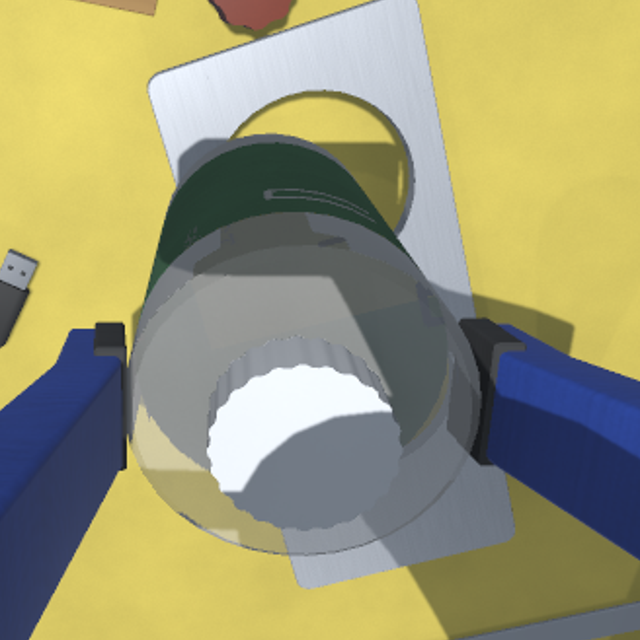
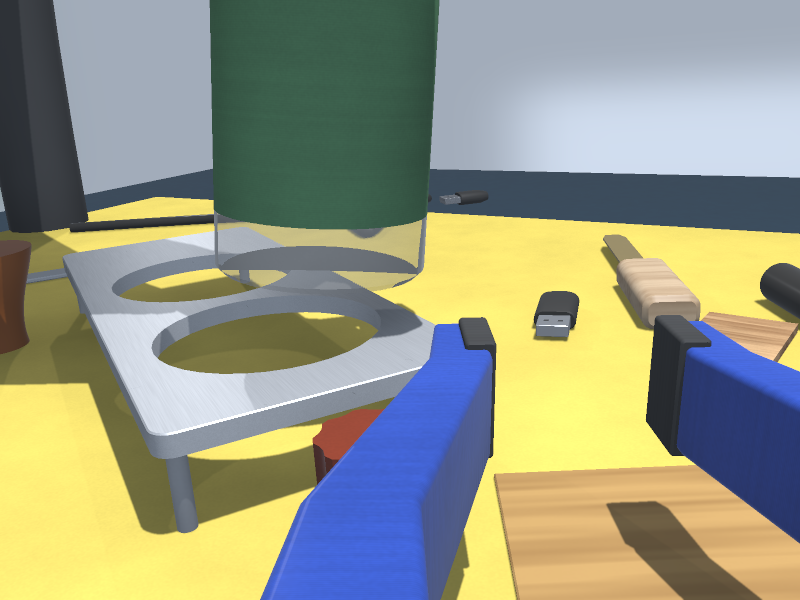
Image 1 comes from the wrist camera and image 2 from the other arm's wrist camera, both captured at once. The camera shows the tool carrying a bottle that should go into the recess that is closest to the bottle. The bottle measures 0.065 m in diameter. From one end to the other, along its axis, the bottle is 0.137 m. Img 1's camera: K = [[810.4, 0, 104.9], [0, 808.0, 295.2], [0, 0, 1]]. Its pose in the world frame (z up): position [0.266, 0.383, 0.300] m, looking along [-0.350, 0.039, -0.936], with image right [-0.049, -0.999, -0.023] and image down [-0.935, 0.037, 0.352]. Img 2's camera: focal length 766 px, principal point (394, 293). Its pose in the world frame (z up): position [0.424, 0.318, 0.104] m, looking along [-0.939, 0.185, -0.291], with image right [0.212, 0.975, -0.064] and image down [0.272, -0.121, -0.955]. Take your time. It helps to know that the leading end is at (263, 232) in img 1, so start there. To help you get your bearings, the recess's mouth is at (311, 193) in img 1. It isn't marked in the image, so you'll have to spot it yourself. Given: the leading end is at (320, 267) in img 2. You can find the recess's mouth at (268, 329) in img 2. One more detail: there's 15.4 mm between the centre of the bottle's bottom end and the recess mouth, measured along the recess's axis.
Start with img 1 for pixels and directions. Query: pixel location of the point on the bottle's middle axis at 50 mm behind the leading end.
(273, 282)
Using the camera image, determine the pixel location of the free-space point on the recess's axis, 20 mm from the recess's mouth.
(325, 208)
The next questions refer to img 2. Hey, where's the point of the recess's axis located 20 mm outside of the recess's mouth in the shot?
(261, 266)
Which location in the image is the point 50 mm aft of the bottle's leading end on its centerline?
(323, 104)
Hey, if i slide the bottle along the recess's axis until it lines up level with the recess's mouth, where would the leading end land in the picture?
(325, 313)
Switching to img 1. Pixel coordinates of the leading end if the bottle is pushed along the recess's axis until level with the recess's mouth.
(256, 219)
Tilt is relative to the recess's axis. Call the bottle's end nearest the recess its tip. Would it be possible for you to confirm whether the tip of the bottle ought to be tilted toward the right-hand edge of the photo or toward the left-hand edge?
It ought to be tilted toward the left-hand edge.
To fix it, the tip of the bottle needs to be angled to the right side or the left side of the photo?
It needs to be angled to the left side.
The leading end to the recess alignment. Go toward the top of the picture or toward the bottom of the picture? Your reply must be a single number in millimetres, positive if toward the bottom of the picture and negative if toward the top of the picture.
-9.2
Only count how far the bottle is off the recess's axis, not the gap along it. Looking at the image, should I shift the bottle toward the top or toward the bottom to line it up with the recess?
Shift it toward the top of the image.
